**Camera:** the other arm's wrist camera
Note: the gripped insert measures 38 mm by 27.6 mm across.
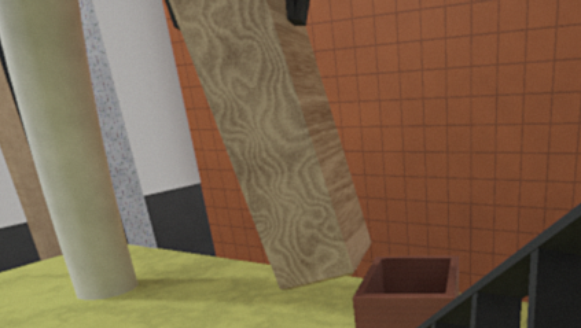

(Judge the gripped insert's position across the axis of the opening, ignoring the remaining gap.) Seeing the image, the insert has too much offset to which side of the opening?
The left
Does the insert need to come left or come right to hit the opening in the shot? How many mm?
Right, 30.4 mm
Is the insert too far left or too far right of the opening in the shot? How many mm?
Left, 30.4 mm
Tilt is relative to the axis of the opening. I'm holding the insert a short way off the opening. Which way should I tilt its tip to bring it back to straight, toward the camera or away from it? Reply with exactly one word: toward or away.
away
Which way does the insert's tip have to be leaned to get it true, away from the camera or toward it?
Away
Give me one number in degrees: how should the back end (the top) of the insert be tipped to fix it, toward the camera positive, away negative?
+4°
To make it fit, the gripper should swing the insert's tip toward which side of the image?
Left
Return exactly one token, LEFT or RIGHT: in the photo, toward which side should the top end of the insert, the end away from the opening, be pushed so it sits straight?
RIGHT
